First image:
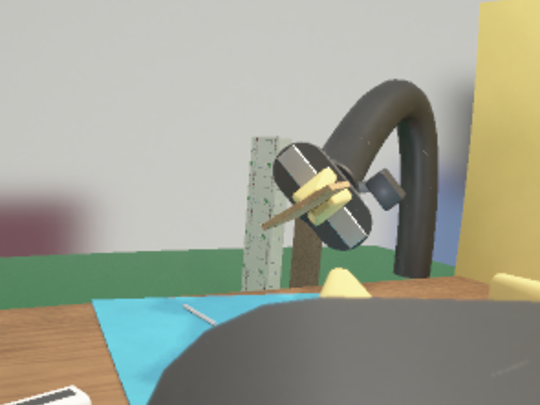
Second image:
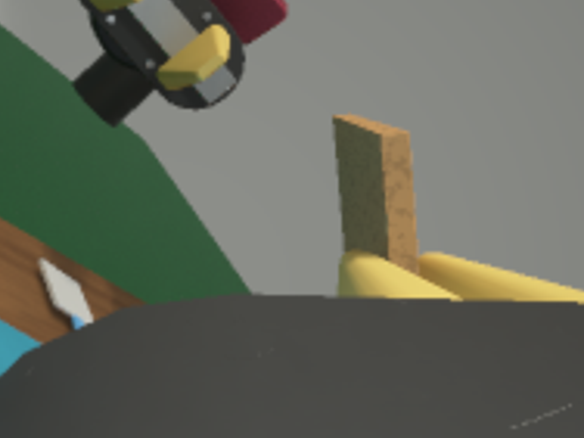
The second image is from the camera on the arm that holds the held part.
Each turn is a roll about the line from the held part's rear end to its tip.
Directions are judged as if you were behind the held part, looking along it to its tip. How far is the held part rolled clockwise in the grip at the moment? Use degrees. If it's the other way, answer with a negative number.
-8

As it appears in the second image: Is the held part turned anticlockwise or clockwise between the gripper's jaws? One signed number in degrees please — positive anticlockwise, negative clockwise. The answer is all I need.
8
